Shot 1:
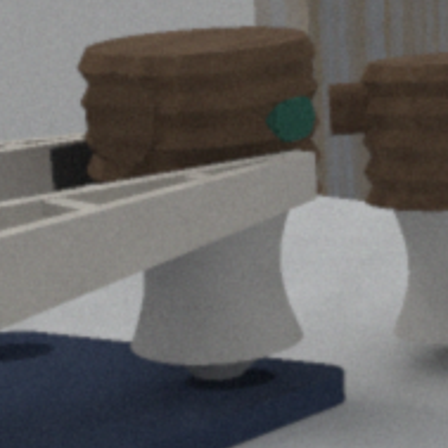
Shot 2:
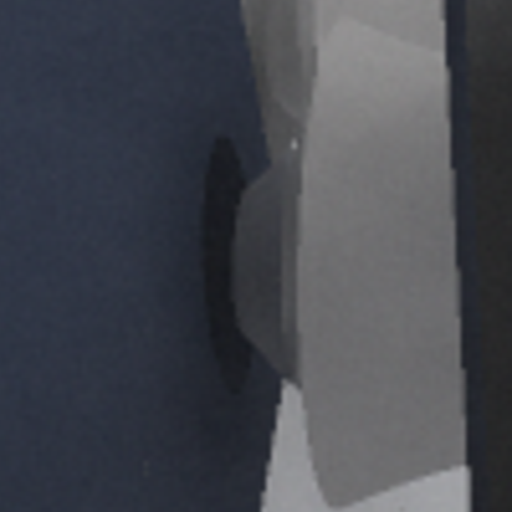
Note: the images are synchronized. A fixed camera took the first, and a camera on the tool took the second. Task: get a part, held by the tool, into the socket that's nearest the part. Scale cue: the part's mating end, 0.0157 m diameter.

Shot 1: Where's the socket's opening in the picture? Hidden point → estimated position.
[230, 378]
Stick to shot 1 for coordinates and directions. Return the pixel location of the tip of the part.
[219, 371]
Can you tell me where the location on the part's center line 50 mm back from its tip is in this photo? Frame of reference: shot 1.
[197, 71]
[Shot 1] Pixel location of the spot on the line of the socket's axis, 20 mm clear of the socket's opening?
[222, 262]
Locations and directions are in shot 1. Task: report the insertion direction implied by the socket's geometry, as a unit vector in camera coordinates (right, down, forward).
[0.07, 0.94, 0.34]
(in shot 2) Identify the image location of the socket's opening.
[230, 264]
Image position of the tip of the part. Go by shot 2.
[248, 262]
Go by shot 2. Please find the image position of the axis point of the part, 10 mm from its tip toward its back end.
[413, 262]
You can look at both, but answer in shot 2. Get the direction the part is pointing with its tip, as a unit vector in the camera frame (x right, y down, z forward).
[-1.00, 0.00, 0.00]
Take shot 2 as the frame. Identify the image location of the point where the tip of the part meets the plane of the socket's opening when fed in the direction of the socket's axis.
[223, 263]
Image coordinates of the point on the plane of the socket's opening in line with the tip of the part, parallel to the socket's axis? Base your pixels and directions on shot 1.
[219, 380]
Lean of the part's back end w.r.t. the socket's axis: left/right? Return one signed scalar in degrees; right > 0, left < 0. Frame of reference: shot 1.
0.0
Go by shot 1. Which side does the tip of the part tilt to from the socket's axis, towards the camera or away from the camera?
Away
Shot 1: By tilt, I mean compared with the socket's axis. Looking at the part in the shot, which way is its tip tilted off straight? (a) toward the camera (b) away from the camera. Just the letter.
b
